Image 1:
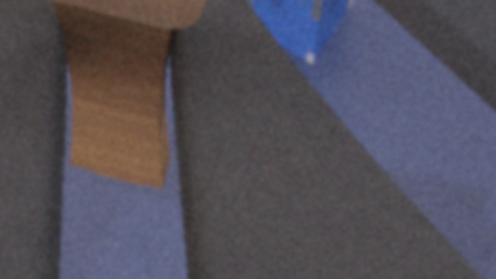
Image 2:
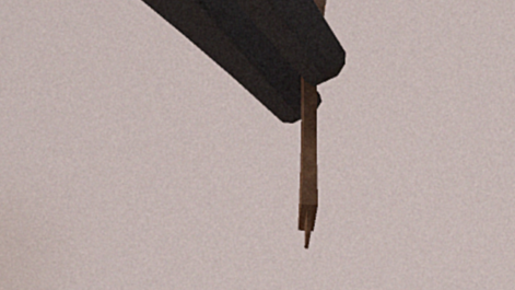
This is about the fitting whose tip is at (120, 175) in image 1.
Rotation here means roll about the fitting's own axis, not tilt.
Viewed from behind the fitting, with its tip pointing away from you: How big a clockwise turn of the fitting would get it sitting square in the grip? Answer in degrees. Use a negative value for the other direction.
-16
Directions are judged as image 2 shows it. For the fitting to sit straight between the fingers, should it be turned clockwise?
yes
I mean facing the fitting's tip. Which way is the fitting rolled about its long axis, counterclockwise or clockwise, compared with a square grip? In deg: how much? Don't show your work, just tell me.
counterclockwise, 16 deg
